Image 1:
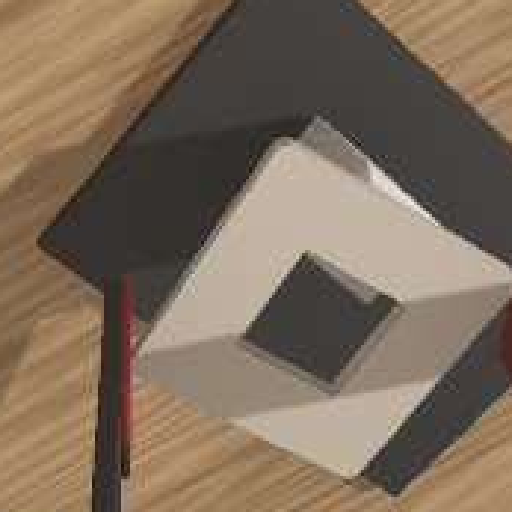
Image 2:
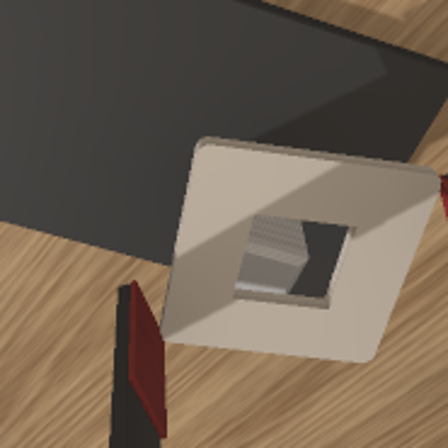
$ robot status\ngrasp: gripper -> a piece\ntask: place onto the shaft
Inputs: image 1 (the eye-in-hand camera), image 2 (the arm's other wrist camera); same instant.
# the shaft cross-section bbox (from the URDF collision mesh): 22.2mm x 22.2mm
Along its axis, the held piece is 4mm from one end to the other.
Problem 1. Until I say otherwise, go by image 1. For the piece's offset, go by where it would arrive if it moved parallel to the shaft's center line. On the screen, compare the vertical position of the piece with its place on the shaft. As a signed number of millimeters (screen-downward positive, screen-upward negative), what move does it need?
-13 mm
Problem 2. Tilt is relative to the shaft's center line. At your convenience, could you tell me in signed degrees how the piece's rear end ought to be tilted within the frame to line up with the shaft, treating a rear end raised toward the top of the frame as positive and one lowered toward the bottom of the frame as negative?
+4°
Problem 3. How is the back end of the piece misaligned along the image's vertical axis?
Tilted down
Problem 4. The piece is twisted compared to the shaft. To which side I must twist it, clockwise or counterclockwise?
Clockwise
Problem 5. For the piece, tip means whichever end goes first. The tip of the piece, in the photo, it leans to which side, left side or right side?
right
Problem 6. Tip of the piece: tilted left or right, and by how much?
Right by 4°
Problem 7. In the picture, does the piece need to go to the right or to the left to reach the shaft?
It needs to go to the right.
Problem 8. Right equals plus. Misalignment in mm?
-12 mm
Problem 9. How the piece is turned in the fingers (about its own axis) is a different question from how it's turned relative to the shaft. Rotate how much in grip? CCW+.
+31°
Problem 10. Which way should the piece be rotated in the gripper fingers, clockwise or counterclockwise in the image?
Counterclockwise
